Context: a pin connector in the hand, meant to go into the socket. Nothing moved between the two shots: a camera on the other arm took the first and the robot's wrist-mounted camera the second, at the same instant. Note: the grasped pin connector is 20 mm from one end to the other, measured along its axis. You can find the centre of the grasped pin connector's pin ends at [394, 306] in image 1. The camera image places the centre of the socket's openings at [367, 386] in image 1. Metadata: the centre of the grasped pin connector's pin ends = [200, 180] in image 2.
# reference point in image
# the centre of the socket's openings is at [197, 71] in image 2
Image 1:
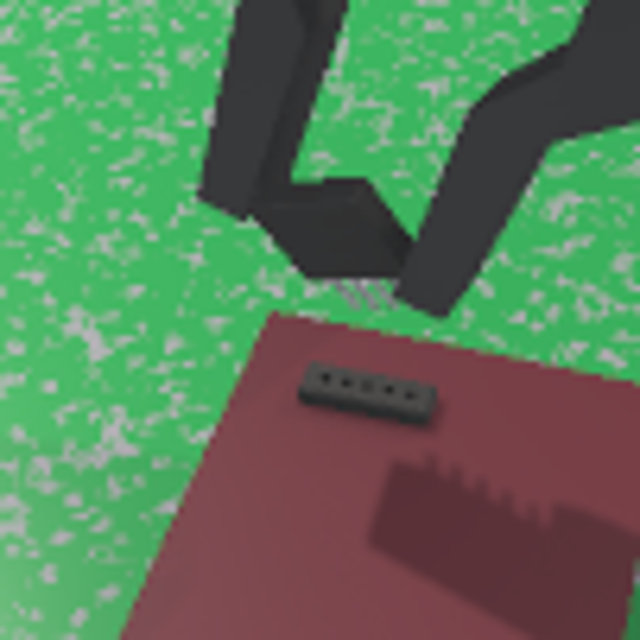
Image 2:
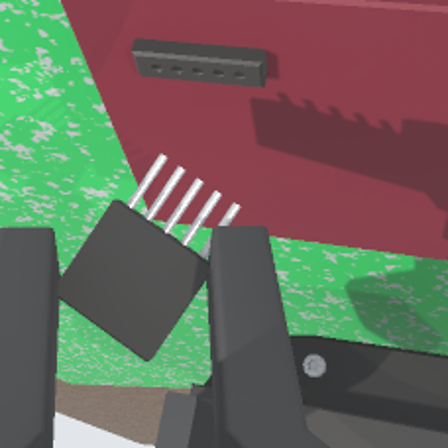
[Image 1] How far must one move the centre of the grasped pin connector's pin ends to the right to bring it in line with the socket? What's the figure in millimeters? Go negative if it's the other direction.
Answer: -3

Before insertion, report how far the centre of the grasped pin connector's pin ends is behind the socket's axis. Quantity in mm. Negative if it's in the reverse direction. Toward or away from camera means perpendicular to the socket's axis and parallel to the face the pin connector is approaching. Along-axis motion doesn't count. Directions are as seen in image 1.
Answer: -2

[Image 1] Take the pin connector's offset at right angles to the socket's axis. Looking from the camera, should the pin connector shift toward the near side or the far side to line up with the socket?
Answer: Far side

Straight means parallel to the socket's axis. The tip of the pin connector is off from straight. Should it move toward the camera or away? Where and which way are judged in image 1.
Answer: toward

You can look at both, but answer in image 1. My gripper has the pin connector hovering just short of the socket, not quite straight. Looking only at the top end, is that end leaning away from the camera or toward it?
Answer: Toward the camera.

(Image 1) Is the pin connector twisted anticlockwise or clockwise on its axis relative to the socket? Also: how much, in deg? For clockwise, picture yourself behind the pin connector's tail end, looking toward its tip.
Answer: clockwise, 9 deg

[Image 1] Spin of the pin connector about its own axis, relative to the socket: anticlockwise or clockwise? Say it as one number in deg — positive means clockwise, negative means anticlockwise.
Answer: +9

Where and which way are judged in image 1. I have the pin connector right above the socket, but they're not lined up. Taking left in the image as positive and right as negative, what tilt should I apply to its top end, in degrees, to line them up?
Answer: -29°

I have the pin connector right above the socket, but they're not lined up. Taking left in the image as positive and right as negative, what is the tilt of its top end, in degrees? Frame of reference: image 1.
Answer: 29°
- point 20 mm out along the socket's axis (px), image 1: [374, 251]
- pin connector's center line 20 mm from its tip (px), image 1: [305, 194]
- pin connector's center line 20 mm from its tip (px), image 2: [103, 323]
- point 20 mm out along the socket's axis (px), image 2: [164, 223]
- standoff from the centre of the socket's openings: 14 mm
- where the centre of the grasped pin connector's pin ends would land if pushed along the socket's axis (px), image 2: [221, 78]
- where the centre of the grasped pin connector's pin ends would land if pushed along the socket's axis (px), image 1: [388, 396]
